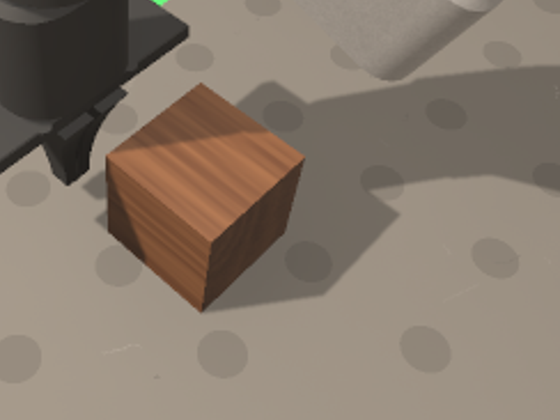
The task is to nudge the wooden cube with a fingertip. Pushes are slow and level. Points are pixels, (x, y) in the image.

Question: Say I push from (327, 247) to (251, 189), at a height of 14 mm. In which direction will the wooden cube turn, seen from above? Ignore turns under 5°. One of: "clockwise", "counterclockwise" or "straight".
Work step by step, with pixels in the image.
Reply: In the image, it goes mostly left.
The center of mass is at (200, 196). Projected to the push's height, it's at (199, 208).
The push's line passes above the center of mass.
Pushing left, above the center of mass, turns it counterclockwise.
Answer: counterclockwise
